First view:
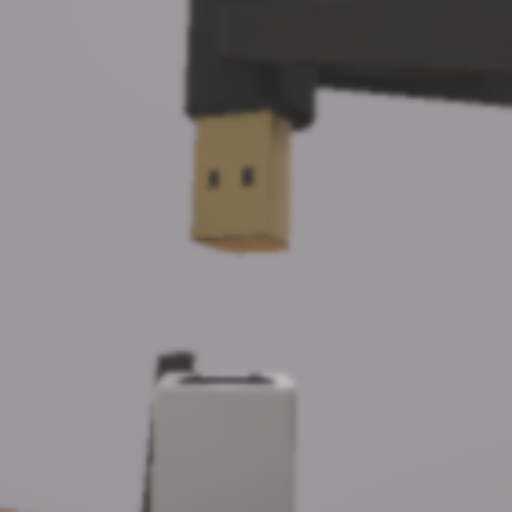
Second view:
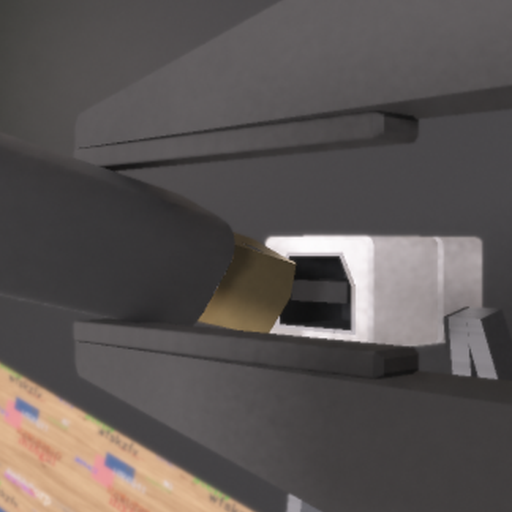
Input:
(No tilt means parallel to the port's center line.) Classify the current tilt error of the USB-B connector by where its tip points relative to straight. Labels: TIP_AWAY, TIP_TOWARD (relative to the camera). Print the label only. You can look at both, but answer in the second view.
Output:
TIP_AWAY

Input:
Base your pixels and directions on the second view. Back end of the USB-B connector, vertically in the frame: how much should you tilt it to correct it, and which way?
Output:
11°, down

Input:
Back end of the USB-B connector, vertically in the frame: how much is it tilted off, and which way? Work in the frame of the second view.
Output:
11°, up

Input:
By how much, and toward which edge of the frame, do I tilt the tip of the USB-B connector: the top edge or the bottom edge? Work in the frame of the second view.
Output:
11° toward the top edge

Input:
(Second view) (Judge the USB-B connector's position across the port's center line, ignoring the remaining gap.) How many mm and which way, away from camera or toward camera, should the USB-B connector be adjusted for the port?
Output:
2 mm away from the camera.

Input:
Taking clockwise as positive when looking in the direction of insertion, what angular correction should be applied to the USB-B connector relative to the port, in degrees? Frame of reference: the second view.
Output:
-26°

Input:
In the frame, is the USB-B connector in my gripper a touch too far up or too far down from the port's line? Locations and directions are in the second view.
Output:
up
